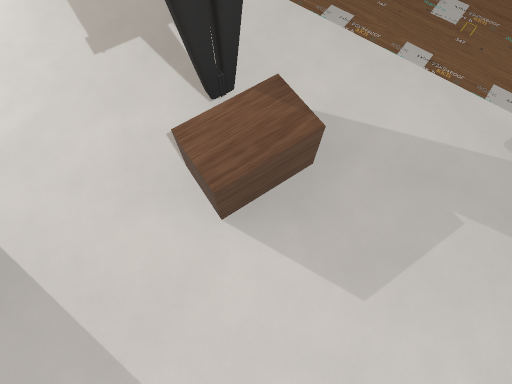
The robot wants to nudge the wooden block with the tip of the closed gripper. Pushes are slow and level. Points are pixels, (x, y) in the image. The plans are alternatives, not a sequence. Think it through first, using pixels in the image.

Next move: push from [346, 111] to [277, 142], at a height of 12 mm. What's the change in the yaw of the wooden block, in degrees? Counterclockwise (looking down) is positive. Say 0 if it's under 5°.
Center of mass: [249, 148]
Looking along the push, its line passes 1 mm right of the center of mass.
That leaves almost no lever to turn it.
Answer: 0

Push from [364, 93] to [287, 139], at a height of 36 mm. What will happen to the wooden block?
Center of mass: [249, 148]
Looking along the push, its line passes 15 mm left of the center of mass.
Pushing on the left turns it clockwise.
Answer: It slides, and turns clockwise by about 15° (seen from above).

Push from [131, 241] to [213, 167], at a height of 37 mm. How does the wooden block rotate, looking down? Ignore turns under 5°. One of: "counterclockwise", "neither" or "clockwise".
Center of mass: [249, 148]
Looking along the push, its line passes 1 mm right of the center of mass.
That leaves almost no lever to turn it.
Answer: neither
